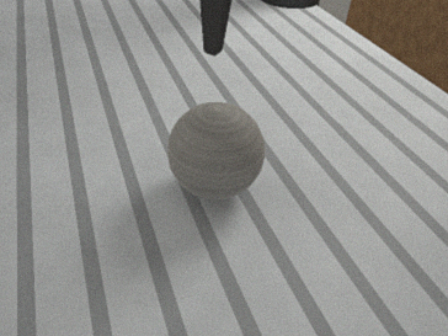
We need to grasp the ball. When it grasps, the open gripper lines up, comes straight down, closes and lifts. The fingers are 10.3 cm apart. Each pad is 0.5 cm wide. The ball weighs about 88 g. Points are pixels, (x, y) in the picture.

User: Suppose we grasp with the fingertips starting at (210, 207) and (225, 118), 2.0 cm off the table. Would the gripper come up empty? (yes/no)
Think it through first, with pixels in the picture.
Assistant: Way in: clear.
The fingers overlap it by 4.5 cm from their tips.
Width at the pads: 6.4 cm
Once gripped, the pads press on it head-on.
Weight: about 88 g
Center of mass: (215, 151), 0.2 cm horizontally from the middle of where it's gripped
The pads can hold that.
Answer: no
